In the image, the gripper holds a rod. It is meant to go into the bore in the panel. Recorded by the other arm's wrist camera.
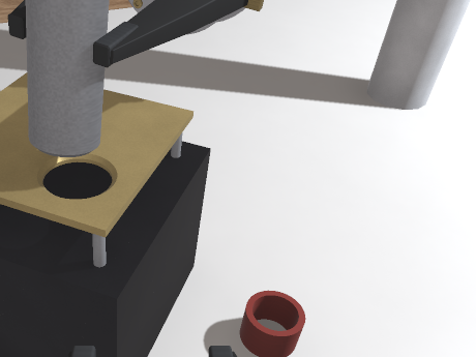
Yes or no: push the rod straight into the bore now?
No. Swing the rod's top 4.8 deg left and 6.0 deg closer to the camera, pivoting on its lower end. Move the rod 4 mm right and 6 mm closer to the camera. Then guide it straight in.
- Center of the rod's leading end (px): (64, 143)
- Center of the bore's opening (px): (77, 174)
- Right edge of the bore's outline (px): (112, 173)
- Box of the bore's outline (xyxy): [42, 155, 112, 196]
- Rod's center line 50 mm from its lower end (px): (67, 10)
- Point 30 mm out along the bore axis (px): (73, 107)
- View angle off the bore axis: 54.7 deg
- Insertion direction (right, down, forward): [-0.05, 0.73, 0.68]
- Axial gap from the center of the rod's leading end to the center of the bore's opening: 11 mm
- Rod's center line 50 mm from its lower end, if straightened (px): (55, 15)
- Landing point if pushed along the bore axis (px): (66, 166)
